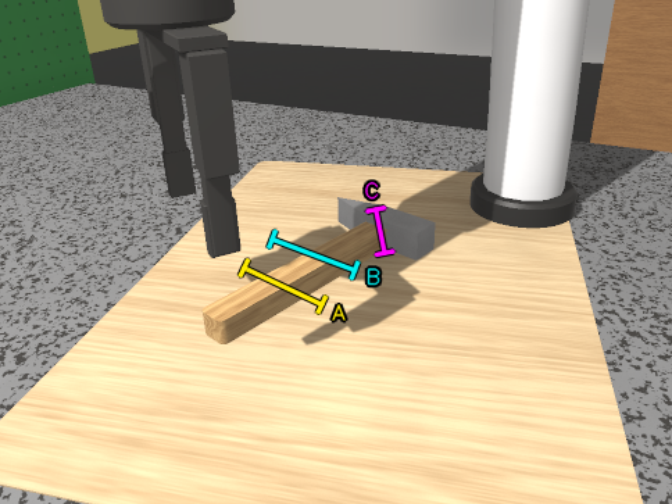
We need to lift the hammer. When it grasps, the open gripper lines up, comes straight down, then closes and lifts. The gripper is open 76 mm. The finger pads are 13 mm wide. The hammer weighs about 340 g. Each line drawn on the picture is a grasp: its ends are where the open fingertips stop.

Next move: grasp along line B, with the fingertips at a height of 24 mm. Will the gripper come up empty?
Yes.
